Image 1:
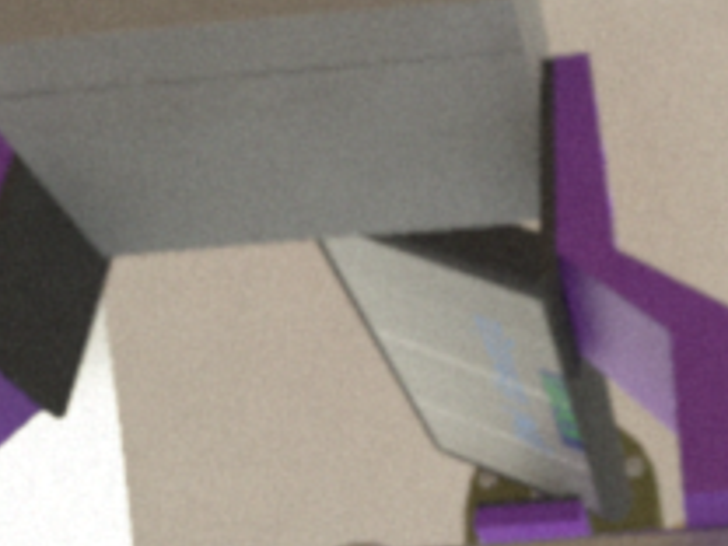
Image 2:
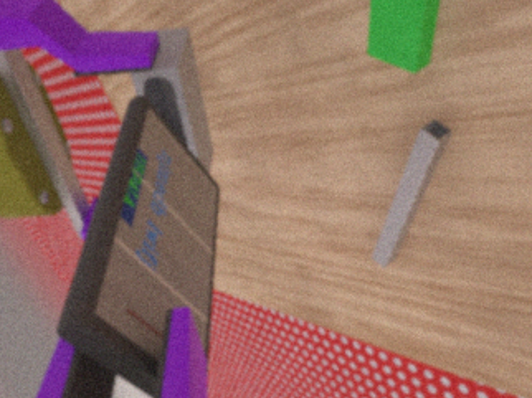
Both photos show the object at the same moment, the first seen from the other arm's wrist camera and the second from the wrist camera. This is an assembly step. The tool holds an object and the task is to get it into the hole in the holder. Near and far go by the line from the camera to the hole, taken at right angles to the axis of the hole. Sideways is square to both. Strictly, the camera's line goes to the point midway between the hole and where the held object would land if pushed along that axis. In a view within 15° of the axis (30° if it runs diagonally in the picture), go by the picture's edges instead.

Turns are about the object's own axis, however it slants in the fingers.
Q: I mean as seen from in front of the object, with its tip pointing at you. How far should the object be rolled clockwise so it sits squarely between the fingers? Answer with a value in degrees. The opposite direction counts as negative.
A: -26.2
